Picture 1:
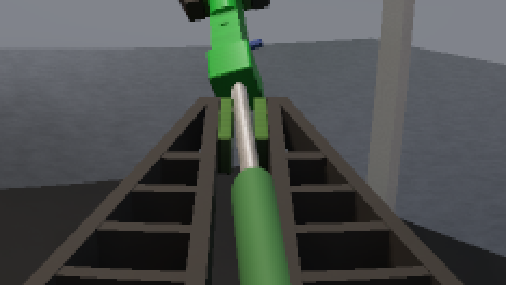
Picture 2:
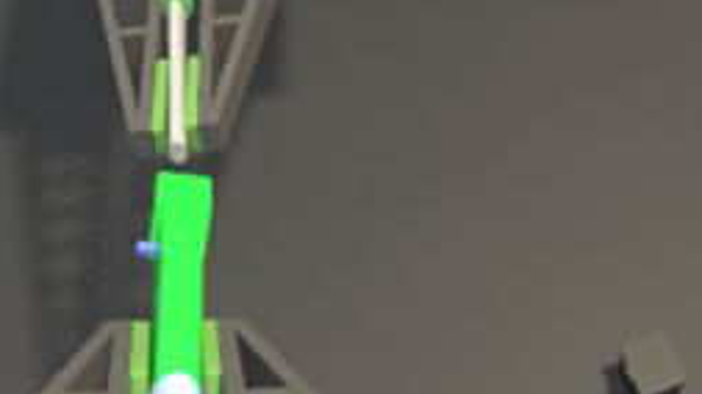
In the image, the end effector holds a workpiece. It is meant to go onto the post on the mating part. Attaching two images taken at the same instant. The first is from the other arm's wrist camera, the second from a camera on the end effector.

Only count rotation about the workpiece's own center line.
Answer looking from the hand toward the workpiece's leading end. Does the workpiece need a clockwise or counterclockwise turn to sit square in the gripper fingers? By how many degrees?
Counterclockwise, 8 degrees
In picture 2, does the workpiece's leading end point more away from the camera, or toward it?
Away
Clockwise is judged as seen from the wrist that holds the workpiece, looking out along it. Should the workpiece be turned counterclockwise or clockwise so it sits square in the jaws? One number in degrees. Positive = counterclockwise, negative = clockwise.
8
